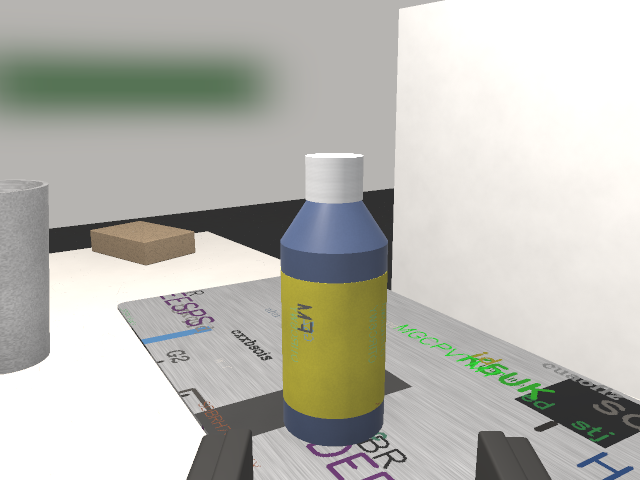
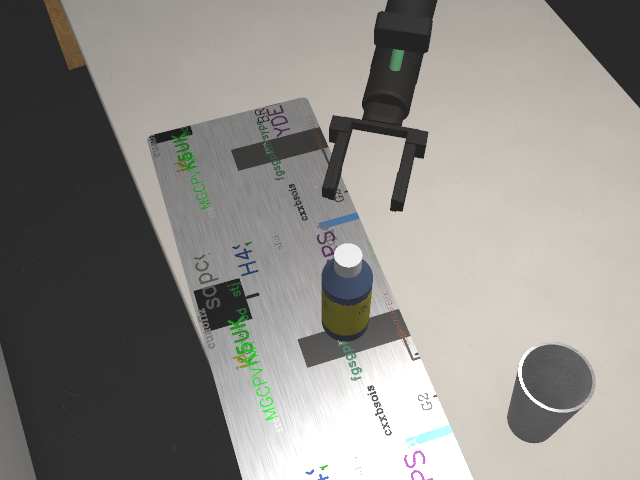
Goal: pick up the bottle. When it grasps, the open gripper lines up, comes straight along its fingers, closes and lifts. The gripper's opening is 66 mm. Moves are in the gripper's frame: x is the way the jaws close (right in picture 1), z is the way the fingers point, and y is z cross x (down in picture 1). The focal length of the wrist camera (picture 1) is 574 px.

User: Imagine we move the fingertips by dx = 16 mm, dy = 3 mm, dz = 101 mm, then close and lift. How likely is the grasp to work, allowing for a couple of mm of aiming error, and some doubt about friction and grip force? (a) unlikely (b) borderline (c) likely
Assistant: a
